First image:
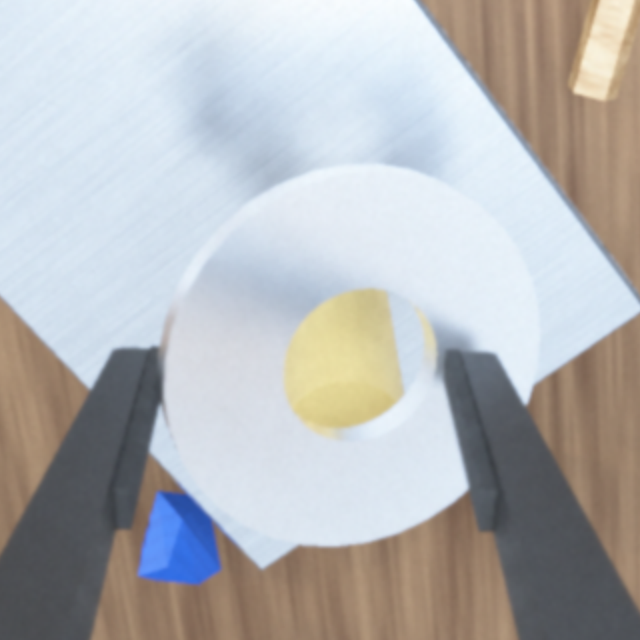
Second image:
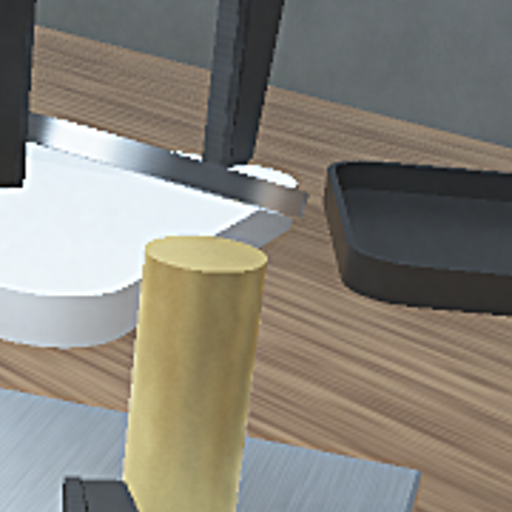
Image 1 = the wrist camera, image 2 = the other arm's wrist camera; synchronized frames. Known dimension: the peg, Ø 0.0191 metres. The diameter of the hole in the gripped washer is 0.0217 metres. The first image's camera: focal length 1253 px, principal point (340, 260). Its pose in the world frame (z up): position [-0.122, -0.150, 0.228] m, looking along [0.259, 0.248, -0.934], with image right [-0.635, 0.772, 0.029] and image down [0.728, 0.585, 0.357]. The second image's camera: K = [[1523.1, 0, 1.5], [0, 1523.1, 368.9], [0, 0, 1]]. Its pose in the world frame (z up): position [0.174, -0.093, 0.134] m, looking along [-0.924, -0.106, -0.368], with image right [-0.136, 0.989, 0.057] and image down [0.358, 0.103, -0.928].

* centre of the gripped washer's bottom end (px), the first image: (350, 354)
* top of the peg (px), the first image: (346, 440)
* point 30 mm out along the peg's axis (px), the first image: (354, 558)
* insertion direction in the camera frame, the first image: [-0.03, -0.36, 0.93]
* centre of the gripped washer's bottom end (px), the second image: (143, 174)
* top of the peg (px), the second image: (205, 252)
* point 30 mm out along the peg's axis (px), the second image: (227, 59)
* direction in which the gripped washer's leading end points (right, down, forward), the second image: [-0.28, 0.95, 0.15]
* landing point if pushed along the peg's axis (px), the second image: (139, 222)
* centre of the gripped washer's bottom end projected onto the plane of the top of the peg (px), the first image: (347, 330)
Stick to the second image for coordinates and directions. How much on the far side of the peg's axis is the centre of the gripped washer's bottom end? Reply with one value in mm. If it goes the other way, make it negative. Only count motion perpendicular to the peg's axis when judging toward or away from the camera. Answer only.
13.8
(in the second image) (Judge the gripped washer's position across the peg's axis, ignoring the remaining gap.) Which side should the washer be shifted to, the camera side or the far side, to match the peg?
The camera side, 13.8 mm.
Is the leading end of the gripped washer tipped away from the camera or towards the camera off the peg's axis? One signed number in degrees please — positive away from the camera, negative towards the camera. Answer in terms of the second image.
-14
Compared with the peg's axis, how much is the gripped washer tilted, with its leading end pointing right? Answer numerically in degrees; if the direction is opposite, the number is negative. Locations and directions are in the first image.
-18
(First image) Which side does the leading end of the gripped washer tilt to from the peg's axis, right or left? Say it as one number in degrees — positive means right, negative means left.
-18
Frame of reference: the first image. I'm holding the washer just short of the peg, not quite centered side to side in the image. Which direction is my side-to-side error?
Rightward.
